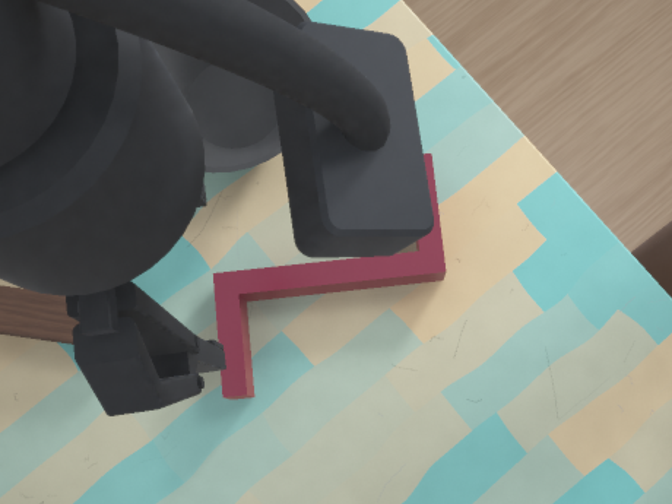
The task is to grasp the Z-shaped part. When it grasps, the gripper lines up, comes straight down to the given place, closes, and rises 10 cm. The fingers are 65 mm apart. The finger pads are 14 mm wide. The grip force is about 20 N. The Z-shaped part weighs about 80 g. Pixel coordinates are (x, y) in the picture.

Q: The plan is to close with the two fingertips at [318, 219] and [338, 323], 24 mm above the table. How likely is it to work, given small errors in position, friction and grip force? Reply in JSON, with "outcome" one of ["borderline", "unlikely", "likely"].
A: {"outcome": "borderline"}
